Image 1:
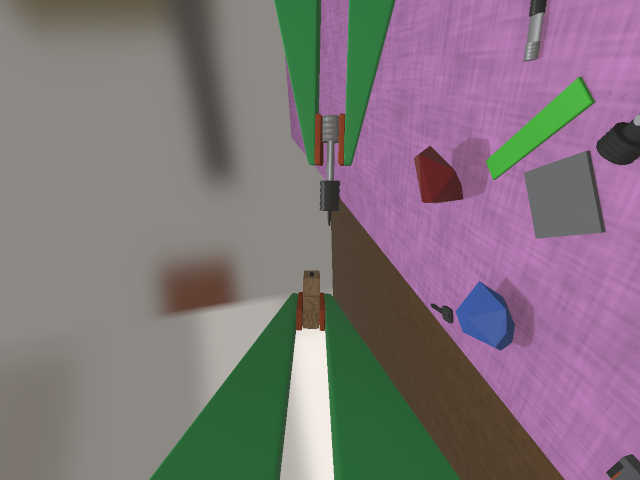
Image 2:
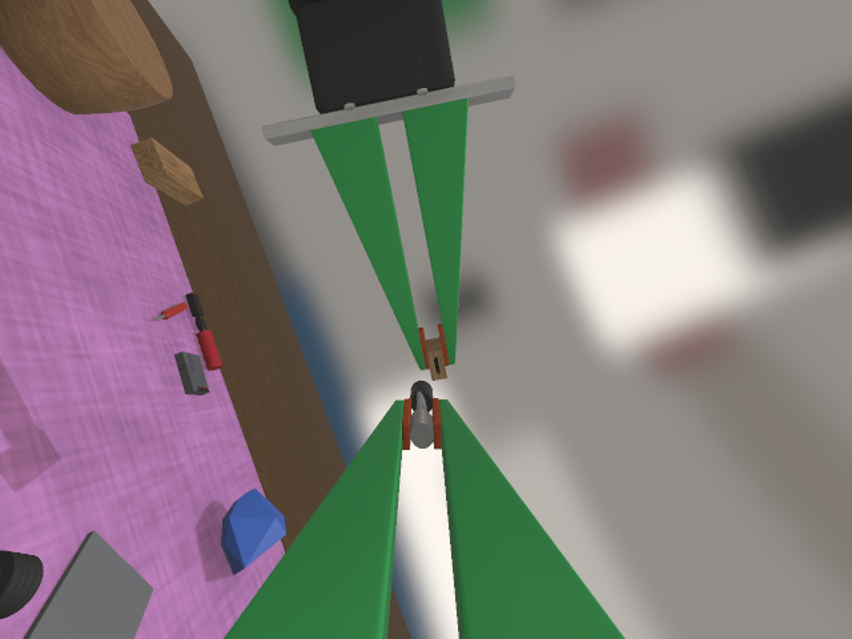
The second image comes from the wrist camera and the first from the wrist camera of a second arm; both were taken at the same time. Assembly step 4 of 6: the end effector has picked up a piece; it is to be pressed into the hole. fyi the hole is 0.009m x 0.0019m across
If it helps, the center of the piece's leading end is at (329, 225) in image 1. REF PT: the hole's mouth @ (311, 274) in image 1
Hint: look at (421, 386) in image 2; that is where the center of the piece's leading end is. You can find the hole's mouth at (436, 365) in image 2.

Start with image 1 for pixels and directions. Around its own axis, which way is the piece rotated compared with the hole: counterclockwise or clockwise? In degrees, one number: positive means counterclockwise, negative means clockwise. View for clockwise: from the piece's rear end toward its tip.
2
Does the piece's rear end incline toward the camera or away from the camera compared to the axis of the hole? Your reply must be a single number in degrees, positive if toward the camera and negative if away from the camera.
2
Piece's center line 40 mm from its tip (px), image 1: (331, 133)
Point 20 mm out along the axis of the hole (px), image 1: (312, 231)
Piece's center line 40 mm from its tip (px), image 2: (421, 426)
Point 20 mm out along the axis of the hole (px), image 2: (438, 380)
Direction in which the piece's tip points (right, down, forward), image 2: [-0.01, -0.19, 0.98]
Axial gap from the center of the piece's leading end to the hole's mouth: 23.2 mm
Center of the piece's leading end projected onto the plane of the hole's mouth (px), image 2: (421, 368)
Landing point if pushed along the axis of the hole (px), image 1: (327, 274)
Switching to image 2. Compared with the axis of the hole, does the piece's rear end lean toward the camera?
Yes
